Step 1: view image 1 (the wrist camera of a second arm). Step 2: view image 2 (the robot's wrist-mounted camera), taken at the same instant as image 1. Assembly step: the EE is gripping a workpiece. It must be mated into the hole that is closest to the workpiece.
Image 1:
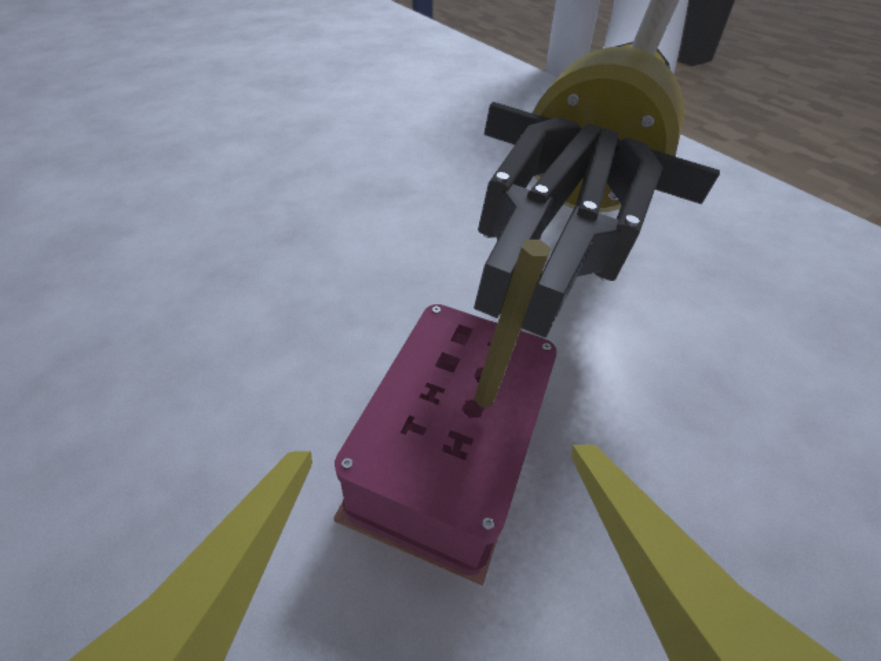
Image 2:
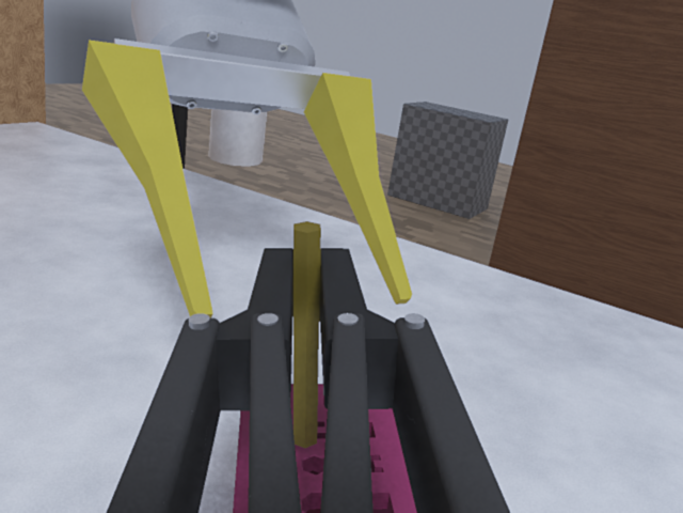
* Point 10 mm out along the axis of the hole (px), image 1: [475, 395]
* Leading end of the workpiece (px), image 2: [305, 438]
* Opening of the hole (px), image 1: [472, 408]
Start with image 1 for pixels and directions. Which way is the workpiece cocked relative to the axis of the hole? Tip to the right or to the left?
Left
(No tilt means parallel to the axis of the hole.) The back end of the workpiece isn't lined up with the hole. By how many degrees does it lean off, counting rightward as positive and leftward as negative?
+3°
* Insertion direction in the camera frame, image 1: [-0.06, 0.66, 0.75]
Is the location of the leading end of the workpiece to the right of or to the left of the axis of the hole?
Right
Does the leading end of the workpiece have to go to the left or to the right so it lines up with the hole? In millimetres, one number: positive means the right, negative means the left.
-3.7
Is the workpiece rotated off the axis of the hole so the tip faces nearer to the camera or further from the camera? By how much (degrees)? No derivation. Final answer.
2 degrees nearer
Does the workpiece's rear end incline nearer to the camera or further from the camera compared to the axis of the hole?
Further
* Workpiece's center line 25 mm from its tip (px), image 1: [498, 358]
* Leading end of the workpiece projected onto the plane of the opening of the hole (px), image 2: [303, 463]
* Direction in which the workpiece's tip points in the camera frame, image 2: [-0.03, 0.91, 0.40]
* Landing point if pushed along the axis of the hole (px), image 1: [481, 412]
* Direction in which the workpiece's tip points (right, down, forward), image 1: [-0.12, 0.68, 0.72]
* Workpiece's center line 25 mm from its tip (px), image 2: [305, 375]
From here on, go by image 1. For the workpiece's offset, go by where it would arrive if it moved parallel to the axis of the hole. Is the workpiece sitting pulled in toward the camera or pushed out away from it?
Pulled in toward the camera, 0.8 mm.
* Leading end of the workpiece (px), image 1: [484, 398]
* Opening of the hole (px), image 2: [314, 464]
